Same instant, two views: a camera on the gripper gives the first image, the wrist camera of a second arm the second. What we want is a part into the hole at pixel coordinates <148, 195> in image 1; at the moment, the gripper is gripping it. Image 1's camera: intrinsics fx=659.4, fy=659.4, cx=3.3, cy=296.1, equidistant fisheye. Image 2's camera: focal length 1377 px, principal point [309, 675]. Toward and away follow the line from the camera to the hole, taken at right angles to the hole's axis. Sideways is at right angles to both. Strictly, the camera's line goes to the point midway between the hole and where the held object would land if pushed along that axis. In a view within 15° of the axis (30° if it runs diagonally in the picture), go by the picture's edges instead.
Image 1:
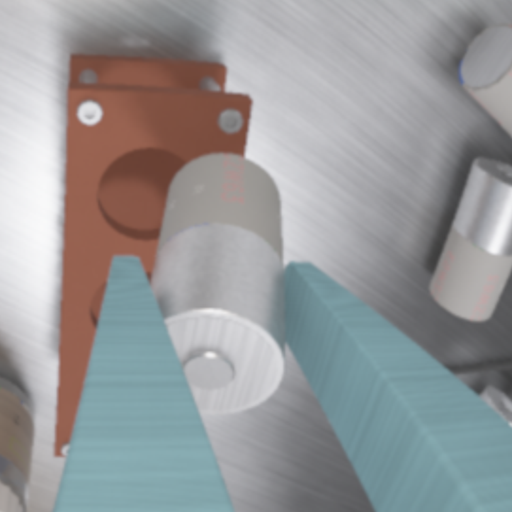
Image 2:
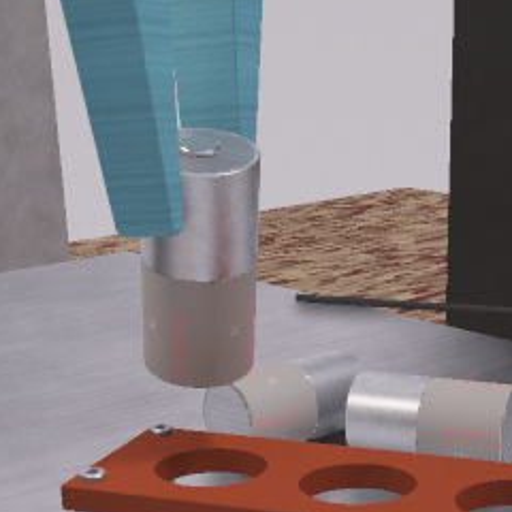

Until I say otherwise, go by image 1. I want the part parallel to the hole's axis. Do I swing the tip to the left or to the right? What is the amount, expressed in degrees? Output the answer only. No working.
14° left

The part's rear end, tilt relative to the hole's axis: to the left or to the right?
left

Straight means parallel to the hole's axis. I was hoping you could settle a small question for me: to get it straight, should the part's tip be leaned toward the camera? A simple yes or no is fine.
No

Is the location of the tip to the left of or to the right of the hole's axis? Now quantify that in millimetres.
17.2 mm right

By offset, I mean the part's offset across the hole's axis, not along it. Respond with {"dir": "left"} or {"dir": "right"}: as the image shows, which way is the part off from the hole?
{"dir": "right"}

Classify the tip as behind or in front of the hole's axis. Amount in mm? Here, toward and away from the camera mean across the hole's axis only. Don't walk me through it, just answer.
2.6 mm in front
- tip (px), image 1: [224, 202]
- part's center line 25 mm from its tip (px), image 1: [218, 273]
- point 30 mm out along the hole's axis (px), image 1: [159, 254]
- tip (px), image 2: [198, 360]
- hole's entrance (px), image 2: [210, 466]
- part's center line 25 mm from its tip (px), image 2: [199, 261]
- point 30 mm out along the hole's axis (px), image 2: [203, 337]
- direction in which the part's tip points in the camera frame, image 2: [-0.06, 0.74, 0.67]
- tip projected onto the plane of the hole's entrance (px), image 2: [203, 443]
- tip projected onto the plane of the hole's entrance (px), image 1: [209, 167]

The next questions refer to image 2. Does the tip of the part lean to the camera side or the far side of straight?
It leans to the far side, by 14°.
